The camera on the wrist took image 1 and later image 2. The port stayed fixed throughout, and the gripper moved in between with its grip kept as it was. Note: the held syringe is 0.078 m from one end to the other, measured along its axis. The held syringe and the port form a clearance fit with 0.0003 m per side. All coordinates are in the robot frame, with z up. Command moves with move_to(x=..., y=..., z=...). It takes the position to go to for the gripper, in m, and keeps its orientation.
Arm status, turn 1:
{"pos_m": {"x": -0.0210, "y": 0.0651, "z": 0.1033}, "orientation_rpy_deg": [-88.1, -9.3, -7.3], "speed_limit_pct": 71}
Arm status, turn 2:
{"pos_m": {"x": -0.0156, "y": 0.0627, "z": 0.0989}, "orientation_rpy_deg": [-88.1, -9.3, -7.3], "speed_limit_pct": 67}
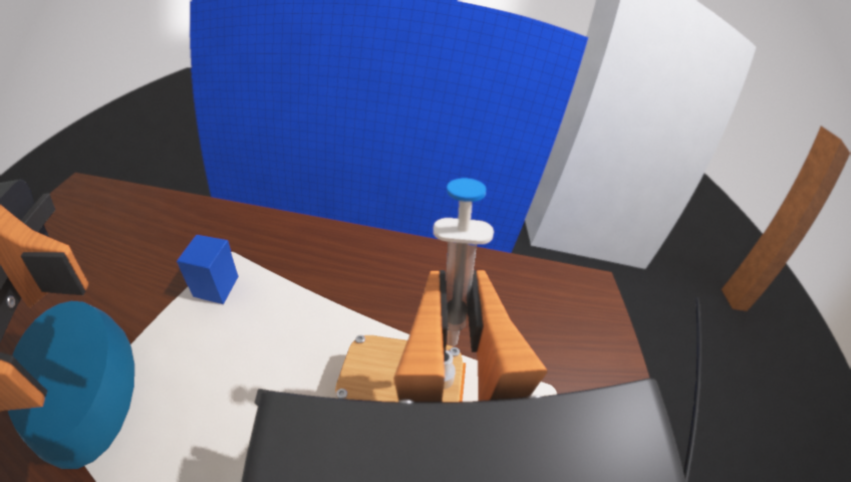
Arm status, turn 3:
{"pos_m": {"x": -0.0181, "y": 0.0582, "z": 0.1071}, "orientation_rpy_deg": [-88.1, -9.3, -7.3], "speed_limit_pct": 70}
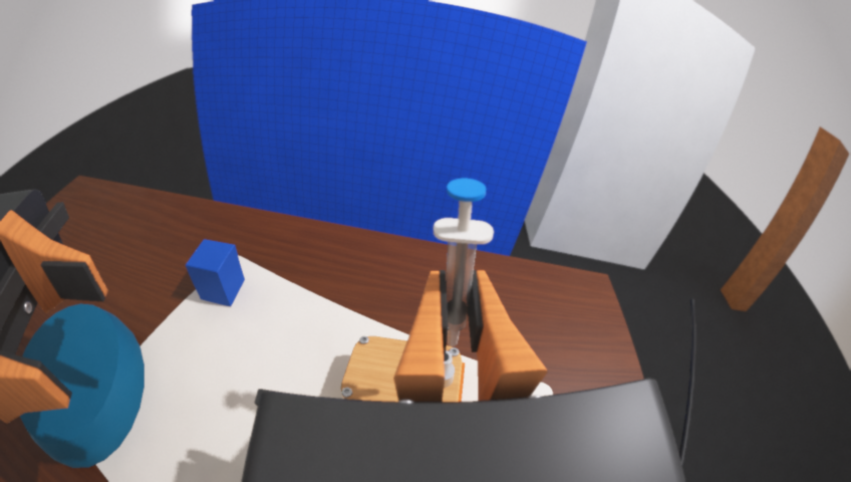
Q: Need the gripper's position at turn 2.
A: {"x": -0.0156, "y": 0.0627, "z": 0.0989}
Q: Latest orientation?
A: [-88.1, -9.3, -7.3]
